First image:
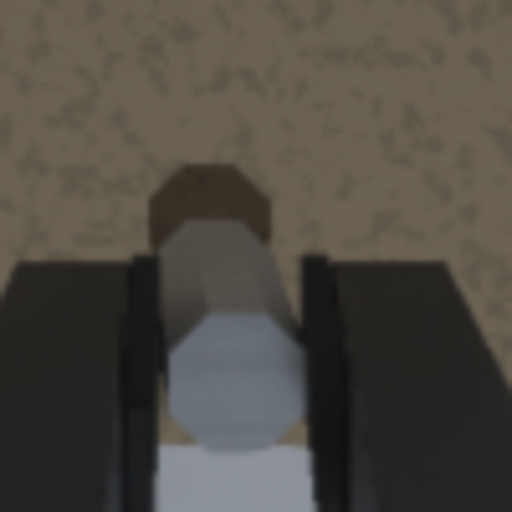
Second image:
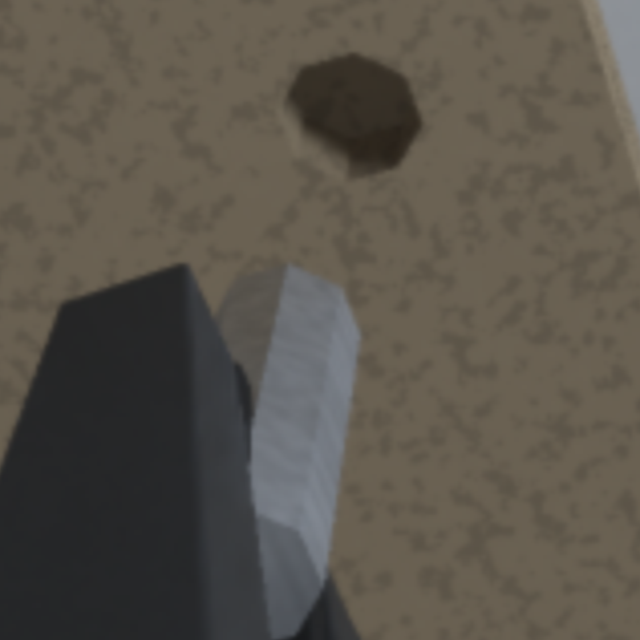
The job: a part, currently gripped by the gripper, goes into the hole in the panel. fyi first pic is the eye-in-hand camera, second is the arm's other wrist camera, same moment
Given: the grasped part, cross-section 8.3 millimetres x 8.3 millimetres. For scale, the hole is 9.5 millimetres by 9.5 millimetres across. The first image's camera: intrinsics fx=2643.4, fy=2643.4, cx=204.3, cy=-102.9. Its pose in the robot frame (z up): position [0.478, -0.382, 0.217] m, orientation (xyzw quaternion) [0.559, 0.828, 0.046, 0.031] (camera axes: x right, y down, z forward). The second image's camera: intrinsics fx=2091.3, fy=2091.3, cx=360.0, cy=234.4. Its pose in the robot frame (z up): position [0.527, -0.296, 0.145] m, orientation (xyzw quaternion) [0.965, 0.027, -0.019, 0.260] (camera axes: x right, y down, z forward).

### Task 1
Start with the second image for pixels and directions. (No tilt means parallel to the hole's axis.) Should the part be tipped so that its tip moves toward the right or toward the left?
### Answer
Its tip should move toward the left.
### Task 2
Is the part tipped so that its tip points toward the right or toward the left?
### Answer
Its tip points toward the right.
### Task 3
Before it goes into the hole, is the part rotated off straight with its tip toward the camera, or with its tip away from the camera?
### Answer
It's rotated with its tip away from the camera.
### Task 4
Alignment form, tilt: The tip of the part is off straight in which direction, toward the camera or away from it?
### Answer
The tip is off straight by 3° away from the camera.
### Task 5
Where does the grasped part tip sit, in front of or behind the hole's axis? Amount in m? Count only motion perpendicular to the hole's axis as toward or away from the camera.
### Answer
Behind, 0.0009 m
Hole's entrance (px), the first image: (209, 223)
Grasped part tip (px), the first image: (213, 279)
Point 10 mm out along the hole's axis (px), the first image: (209, 254)
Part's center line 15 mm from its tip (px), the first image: (227, 339)
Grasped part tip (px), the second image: (285, 329)
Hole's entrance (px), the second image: (350, 118)
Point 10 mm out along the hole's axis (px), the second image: (341, 186)
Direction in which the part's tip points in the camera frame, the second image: [0.07, -0.46, 0.89]
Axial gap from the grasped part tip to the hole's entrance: 0.0266 m
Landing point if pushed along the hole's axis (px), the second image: (316, 125)
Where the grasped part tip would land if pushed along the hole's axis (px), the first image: (212, 192)
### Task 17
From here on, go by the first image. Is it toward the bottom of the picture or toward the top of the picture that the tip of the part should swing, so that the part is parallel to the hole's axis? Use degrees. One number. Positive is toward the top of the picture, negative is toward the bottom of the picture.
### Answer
0
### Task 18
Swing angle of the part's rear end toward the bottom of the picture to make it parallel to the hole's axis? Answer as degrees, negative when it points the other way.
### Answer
0
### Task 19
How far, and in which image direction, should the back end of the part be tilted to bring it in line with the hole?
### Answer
3° to the left
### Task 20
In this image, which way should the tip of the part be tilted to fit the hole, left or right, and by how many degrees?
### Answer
Right, 3 degrees
